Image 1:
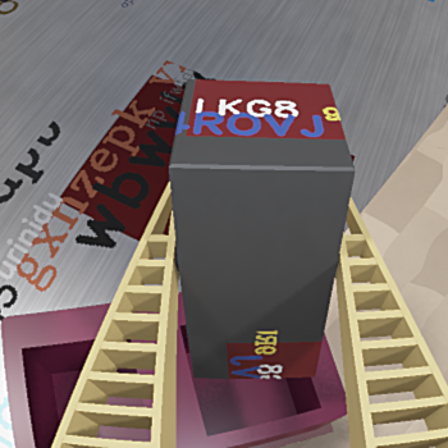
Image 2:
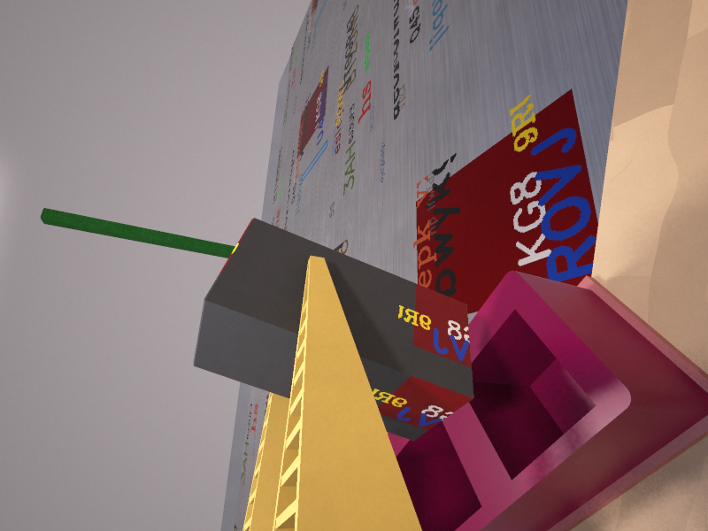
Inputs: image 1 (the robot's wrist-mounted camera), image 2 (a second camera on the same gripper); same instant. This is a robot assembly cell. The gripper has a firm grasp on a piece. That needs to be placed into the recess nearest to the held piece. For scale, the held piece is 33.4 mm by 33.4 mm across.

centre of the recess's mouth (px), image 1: (249, 368)
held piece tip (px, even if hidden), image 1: (252, 331)
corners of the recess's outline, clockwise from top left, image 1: (179, 325), (287, 304), (321, 407), (207, 436)
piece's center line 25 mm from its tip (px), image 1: (253, 276)
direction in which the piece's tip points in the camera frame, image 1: [-0.11, 0.83, 0.55]
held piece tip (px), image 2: (441, 372)
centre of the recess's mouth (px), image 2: (513, 390)
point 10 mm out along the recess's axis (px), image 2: (491, 389)
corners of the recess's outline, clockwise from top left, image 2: (514, 308), (596, 405), (511, 480), (457, 380)
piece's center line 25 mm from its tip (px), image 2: (371, 346)
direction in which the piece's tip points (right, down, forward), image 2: [0.92, 0.37, 0.14]
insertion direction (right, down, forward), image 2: [0.89, 0.18, 0.41]
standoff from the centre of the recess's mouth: 28.0 mm
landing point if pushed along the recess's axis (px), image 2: (504, 378)
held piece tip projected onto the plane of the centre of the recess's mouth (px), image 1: (244, 353)
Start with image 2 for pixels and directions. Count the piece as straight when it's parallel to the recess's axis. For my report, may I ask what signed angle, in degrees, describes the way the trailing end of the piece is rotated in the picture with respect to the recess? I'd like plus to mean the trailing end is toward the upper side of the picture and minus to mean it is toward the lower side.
+14°
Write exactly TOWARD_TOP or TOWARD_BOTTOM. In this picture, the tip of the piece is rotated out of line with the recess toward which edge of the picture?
TOWARD_BOTTOM
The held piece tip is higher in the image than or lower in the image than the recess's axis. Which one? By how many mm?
4.0 mm higher
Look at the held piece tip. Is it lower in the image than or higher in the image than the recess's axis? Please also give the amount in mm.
4.0 mm higher
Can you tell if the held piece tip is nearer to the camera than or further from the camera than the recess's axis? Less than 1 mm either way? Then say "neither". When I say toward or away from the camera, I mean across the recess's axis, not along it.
further
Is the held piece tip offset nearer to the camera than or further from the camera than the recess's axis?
further
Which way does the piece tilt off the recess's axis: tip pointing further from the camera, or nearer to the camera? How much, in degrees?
13° nearer
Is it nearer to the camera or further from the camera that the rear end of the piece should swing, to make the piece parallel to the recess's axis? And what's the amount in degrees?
13° nearer
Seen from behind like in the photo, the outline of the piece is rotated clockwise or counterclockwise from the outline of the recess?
clockwise
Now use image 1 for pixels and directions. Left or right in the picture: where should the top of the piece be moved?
Right
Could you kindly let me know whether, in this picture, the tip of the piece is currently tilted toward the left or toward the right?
The tip is tilted toward the right.
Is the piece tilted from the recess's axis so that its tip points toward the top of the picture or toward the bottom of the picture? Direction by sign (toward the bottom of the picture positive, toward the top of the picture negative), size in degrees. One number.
18
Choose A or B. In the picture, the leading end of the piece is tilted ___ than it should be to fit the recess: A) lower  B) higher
A
